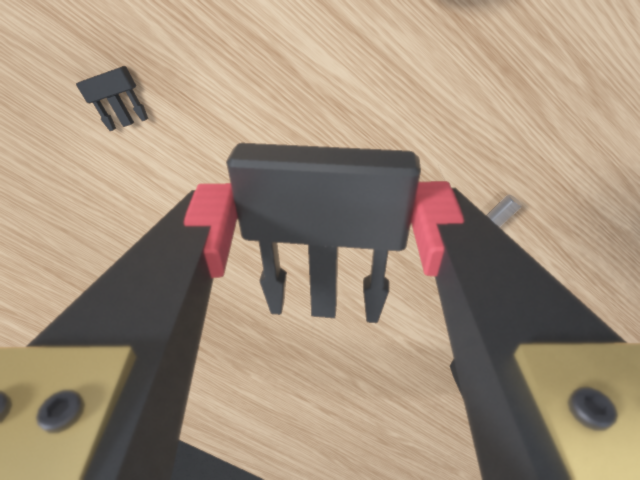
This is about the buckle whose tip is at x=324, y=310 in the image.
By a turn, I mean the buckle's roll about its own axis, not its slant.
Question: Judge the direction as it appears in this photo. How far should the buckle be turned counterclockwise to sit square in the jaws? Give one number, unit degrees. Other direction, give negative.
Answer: 7

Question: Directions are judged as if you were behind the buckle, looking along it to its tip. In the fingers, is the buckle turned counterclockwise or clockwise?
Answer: Clockwise

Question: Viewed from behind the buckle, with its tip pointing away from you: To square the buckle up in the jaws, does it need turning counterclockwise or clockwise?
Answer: Counterclockwise
